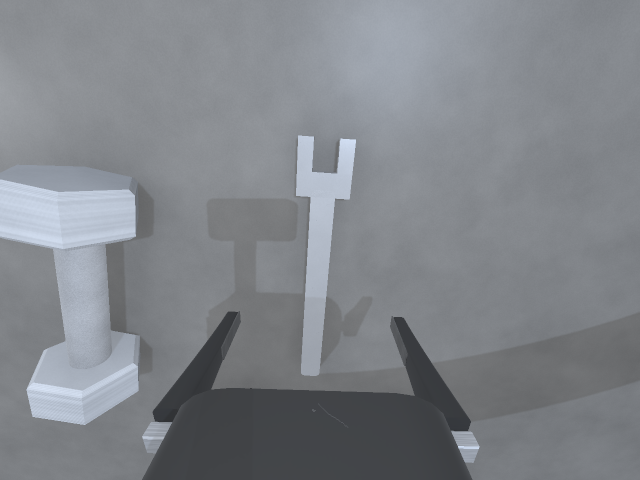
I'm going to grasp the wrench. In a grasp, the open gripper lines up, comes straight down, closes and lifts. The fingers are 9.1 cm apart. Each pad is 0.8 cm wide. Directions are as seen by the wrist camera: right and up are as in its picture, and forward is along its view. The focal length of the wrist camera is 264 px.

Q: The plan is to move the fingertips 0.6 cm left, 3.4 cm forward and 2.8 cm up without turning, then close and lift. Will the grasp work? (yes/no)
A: yes
